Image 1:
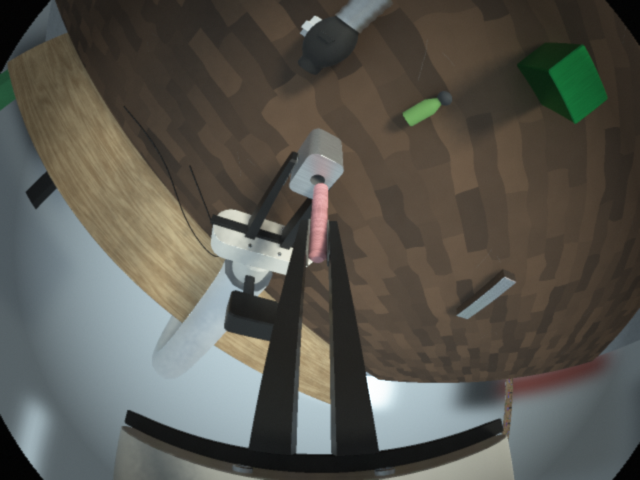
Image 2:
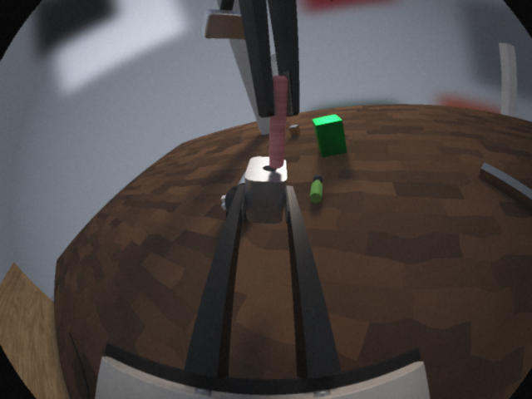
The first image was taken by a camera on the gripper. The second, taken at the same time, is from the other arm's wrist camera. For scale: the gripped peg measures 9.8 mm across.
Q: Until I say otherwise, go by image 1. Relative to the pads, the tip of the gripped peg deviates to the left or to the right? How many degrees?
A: right, 0.7°

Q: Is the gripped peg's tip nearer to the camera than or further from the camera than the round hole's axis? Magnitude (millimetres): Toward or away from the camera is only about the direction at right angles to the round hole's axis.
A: further, 4.2 mm

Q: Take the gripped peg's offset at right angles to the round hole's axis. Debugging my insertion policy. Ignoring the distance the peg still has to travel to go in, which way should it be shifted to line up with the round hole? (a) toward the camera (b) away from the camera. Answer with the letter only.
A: a

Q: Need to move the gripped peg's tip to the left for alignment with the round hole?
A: yes

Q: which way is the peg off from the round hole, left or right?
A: right

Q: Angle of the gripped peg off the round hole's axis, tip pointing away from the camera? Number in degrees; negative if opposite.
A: 2.0

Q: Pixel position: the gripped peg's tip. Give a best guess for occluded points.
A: (321, 187)

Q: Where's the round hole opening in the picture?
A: (317, 180)

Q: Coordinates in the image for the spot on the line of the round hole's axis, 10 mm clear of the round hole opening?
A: (317, 190)

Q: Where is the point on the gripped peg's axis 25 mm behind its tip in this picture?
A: (319, 214)

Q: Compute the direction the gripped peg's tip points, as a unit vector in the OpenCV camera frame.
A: [0.02, -0.82, 0.57]

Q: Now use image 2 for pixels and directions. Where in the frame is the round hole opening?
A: (269, 168)

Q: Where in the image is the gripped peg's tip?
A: (276, 167)

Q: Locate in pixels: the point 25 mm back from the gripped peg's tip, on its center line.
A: (277, 129)

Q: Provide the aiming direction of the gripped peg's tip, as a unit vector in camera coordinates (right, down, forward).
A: [-0.02, 0.82, 0.57]

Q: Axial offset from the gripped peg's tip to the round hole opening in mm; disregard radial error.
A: 2.3 mm

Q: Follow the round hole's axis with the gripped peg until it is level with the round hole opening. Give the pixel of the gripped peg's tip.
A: (276, 170)

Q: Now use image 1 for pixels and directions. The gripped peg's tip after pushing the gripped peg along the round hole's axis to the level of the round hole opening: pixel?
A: (321, 184)

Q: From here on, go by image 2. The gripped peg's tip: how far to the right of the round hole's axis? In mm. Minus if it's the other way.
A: 4.2
